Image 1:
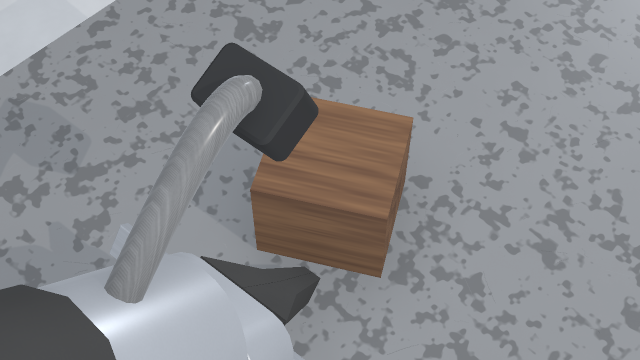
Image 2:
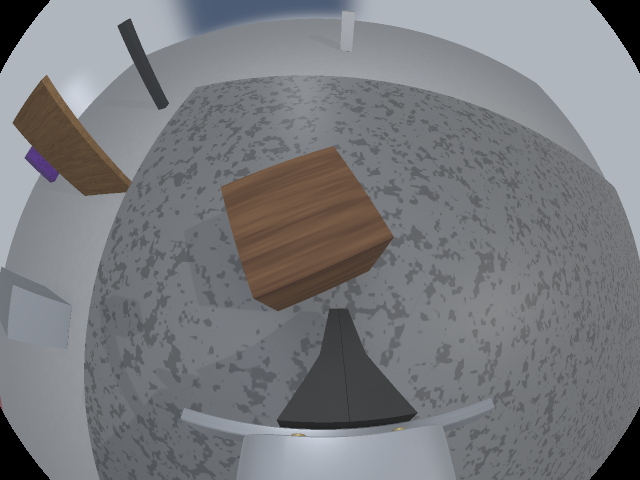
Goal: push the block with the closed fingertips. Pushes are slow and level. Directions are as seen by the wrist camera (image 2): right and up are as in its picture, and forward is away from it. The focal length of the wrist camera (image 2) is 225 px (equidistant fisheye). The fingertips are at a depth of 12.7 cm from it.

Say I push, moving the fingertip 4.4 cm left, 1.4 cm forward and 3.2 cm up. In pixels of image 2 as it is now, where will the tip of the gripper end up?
[267, 260]

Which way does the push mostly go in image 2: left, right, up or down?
left

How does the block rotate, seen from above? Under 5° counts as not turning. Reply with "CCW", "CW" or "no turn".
CW
